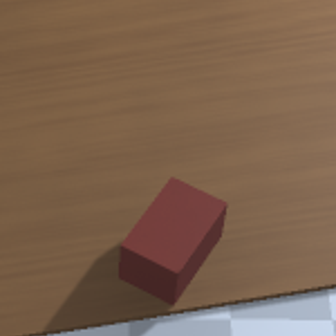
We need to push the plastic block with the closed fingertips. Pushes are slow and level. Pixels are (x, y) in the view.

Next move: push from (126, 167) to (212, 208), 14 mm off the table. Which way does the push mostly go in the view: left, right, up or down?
right

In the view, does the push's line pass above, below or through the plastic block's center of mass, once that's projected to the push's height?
Above it

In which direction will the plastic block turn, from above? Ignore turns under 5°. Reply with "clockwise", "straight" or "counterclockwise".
clockwise
